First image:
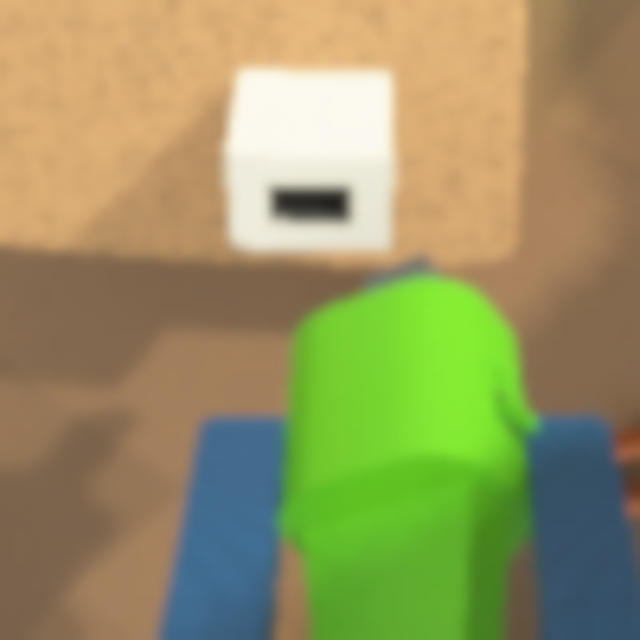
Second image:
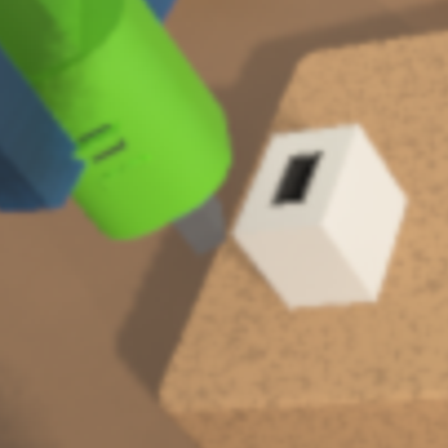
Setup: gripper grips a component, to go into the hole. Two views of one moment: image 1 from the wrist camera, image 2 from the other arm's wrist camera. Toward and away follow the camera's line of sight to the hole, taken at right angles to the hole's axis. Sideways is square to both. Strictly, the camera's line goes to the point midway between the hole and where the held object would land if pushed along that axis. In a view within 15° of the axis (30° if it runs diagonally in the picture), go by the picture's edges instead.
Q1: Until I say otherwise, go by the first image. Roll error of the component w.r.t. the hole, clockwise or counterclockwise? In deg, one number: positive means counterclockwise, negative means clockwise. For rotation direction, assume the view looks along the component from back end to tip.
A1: 28.8
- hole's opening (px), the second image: [296, 178]
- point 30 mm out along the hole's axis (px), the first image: [293, 433]
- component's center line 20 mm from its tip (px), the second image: [115, 108]
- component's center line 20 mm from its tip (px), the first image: [404, 423]
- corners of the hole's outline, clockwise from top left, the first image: [270, 186], [349, 188], [349, 221], [272, 219]
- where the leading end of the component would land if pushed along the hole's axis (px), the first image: [403, 259]
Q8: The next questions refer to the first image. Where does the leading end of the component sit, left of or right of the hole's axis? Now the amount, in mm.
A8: 8.5 mm right
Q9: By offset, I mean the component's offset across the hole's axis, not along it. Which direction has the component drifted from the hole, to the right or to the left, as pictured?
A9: It has drifted to the right.
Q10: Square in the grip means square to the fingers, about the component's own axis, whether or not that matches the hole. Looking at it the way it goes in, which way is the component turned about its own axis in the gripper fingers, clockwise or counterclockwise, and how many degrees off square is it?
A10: 28.8° counterclockwise
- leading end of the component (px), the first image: [403, 275]
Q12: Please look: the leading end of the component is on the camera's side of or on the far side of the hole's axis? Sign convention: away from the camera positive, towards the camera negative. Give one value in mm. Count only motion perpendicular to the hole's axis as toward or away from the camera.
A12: 6.5
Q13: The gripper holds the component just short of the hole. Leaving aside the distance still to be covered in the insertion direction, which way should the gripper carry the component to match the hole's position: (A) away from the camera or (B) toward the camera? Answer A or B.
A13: B
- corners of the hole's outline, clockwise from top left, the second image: [290, 156], [321, 152], [302, 200], [271, 204]
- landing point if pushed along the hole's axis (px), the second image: [220, 242]
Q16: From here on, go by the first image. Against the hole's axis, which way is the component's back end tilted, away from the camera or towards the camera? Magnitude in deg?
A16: 0.3° towards
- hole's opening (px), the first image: [310, 204]
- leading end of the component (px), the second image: [210, 230]
